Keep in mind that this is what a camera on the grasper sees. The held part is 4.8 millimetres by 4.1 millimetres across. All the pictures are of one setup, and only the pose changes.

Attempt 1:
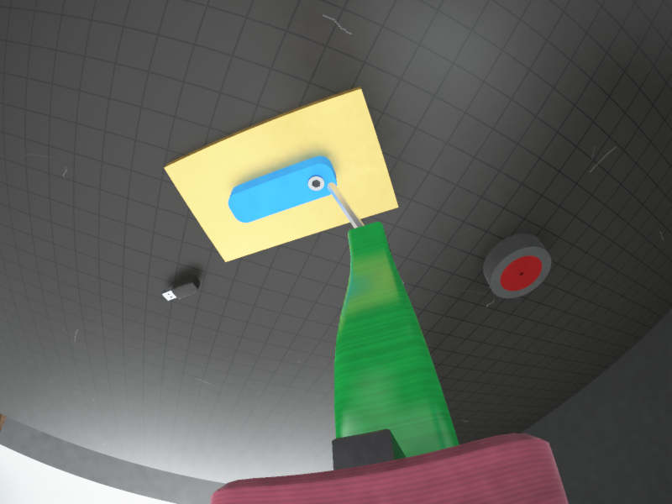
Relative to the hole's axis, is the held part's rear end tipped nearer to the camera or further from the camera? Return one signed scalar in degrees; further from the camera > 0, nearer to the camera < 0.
1

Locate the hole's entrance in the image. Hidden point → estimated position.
[316, 183]

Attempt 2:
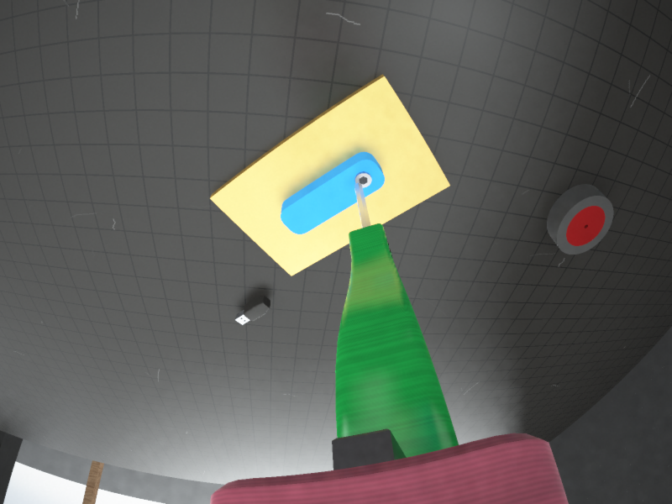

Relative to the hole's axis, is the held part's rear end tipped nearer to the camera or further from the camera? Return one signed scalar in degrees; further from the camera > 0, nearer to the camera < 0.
0

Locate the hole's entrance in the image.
[363, 180]

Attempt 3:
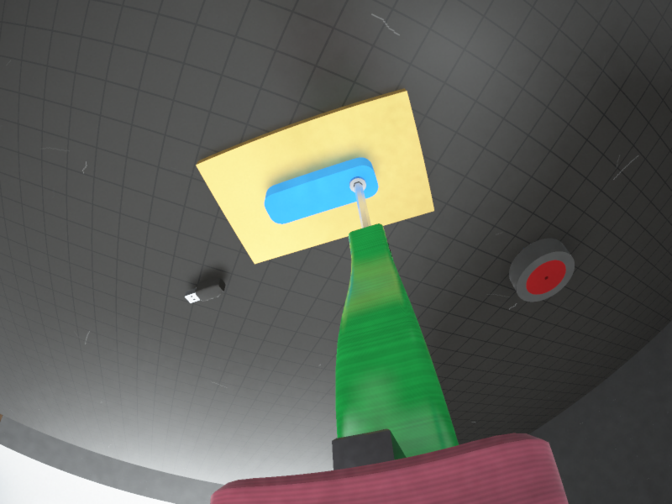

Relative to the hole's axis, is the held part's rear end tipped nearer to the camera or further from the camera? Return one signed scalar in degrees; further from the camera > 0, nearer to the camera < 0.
0

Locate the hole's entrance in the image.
[357, 185]

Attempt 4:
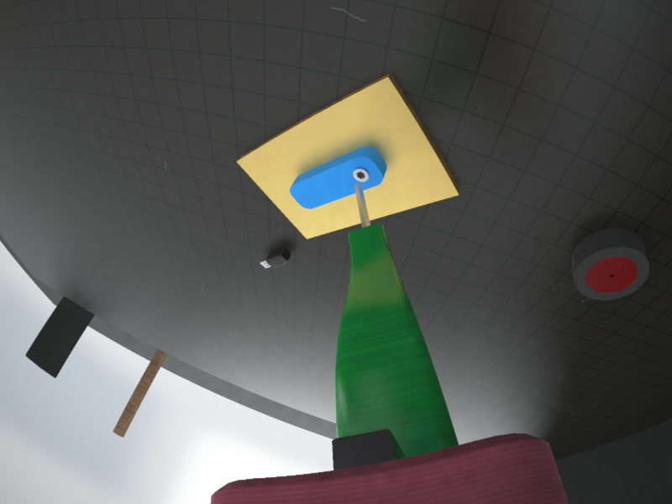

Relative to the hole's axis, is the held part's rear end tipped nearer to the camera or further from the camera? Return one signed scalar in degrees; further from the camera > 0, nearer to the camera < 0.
-18

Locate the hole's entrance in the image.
[360, 175]

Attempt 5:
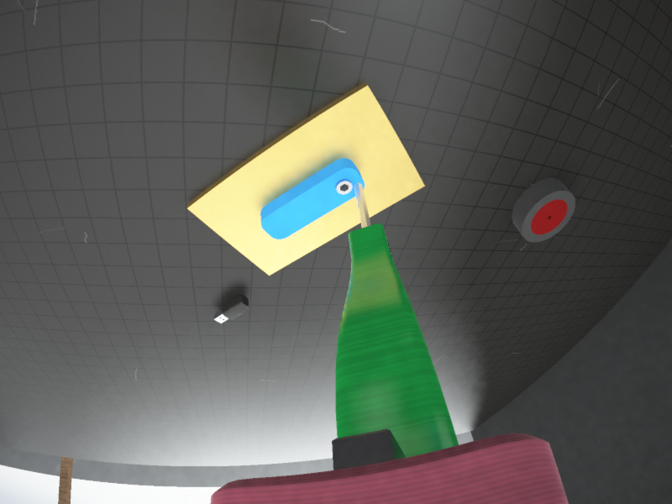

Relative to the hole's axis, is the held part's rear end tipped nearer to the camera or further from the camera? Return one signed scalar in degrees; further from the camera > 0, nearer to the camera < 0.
-8

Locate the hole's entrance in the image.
[344, 187]

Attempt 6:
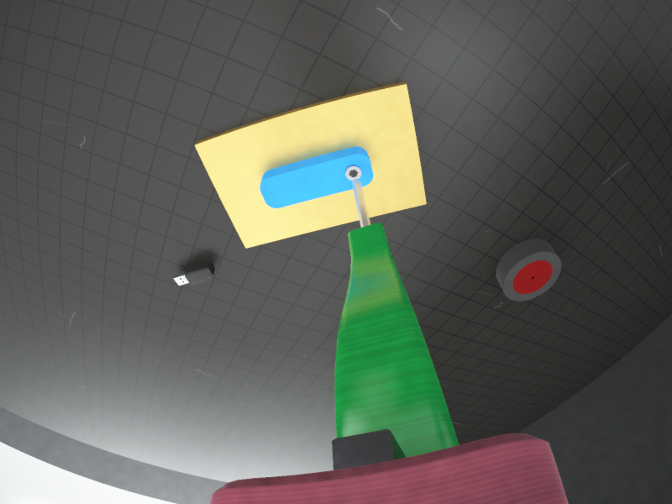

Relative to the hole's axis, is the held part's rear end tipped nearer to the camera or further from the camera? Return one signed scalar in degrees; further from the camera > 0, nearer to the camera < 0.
3

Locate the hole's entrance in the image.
[353, 173]

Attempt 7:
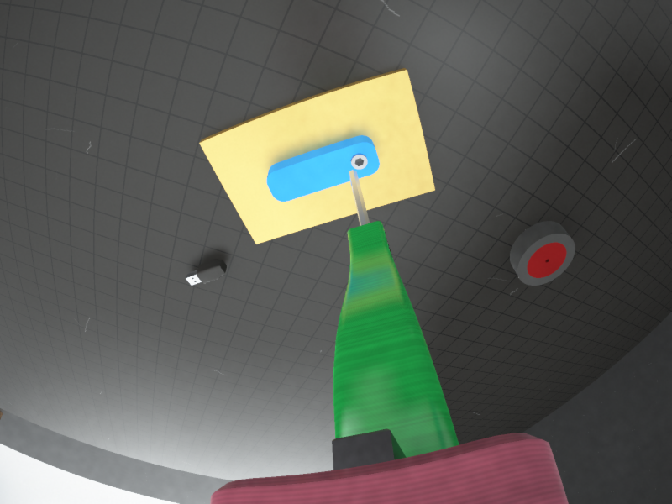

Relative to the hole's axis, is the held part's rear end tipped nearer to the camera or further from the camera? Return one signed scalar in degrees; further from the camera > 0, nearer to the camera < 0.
8

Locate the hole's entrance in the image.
[359, 162]

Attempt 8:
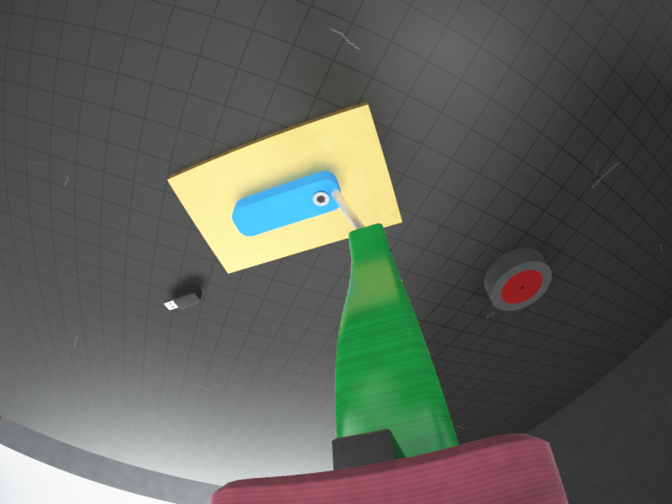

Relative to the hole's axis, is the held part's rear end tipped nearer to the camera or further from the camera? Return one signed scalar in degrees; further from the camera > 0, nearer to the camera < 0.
-3

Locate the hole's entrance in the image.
[321, 199]
